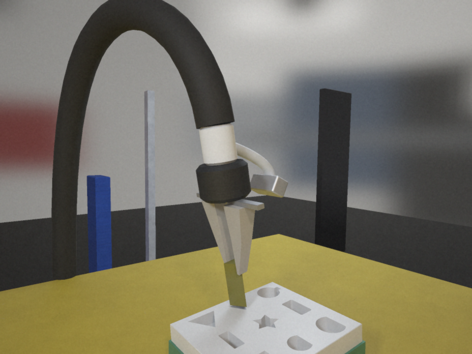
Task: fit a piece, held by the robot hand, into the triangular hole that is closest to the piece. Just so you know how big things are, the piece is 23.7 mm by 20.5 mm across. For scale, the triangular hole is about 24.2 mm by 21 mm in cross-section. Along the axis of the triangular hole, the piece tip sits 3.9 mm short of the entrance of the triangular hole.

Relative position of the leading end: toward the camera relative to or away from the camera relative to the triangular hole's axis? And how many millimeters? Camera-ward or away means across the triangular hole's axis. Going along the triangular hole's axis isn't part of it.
Unclear from this view: probably between 10.0 mm toward and 1.0 mm away. A closer look or another angle would help.

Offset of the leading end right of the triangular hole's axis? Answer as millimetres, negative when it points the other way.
1.7

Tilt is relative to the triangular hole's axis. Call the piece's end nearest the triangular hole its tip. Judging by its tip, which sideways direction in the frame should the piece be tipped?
Left
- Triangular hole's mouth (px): (239, 305)
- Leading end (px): (240, 303)
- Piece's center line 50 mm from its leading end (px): (235, 267)
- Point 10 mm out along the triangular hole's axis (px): (238, 297)
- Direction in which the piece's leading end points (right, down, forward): [0.13, 0.97, 0.18]
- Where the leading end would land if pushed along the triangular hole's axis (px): (240, 305)
